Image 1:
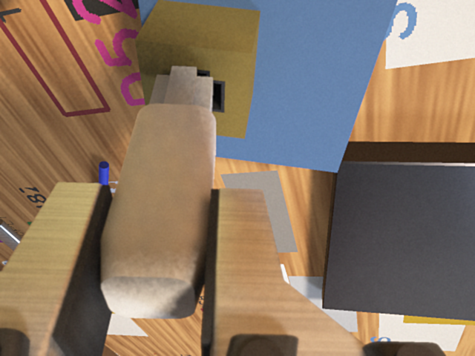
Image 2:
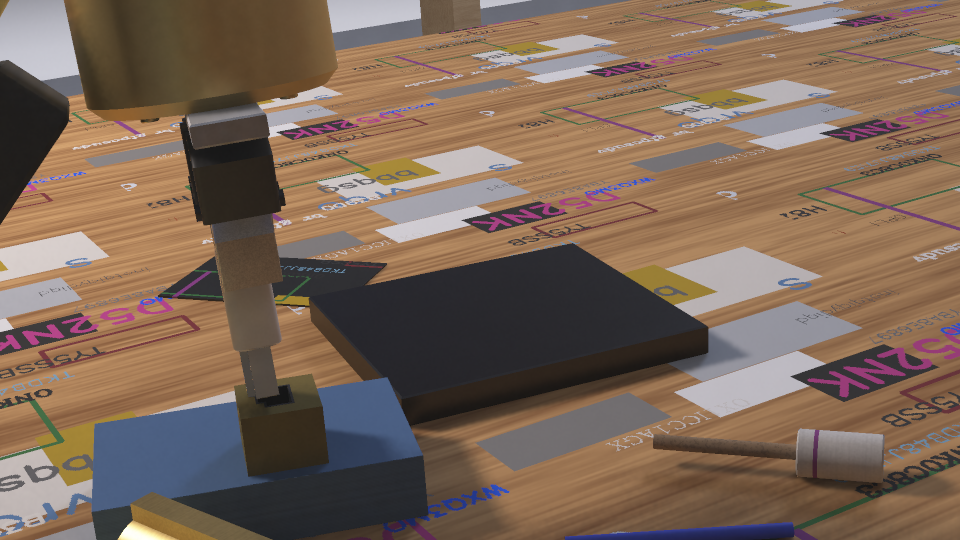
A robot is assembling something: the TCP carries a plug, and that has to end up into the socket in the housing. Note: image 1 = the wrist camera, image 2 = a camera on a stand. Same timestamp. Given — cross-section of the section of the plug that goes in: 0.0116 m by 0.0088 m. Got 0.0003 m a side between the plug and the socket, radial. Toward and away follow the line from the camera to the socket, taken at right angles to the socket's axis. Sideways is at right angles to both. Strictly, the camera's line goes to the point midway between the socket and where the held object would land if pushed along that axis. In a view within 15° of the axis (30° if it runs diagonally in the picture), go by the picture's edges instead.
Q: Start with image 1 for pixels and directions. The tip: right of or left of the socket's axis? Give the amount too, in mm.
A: Left, 2.2 mm
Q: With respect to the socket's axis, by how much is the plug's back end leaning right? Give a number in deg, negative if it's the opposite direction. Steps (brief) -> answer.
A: Tip at (185, 88)
30 mm back along its center line: (168, 191)
If it were straight, that would be at (146, 195)
The difference has a component of 19.5 px right
At about 6.15 px/mm, that's 19.5 / 6.15 = 3.2 mm
Its back end leans asin(3.2 / 30) = 6° that way, so its tip points left
Answer: +6
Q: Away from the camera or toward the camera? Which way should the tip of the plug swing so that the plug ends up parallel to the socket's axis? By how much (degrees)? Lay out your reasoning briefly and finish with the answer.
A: Tip at (185, 88)
30 mm back along its center line: (168, 191)
If it were straight, that would be at (146, 195)
The difference has a component of 9.6 px toward the camera
At about 3.57 px/mm, that's 9.6 / 3.57 = 2.7 mm
Its back end leans asin(2.7 / 30) = 5° that way, so its tip points away from the camera
Answer: Toward, 5°
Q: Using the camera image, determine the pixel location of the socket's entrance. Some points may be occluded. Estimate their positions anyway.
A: (194, 94)
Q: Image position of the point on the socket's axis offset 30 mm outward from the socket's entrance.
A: (159, 196)
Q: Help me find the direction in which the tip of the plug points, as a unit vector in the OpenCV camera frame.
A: [0.00, -0.72, 0.70]
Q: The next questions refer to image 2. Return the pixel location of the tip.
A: (266, 391)
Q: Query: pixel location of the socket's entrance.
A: (277, 395)
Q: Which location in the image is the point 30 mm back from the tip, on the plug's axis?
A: (247, 293)
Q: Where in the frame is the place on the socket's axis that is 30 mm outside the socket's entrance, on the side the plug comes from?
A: (265, 301)
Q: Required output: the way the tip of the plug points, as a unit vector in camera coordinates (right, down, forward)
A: [0.14, 0.96, 0.23]
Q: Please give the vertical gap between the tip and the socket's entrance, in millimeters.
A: 2.4 mm
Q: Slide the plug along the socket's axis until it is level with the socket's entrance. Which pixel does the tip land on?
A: (267, 399)
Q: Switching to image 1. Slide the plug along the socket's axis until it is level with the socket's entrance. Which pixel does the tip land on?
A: (188, 82)
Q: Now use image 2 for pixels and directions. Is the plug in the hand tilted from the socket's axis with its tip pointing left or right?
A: Right
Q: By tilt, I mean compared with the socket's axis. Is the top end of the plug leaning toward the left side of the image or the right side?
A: Left side
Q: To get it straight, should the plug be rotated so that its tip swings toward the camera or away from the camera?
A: Away from the camera
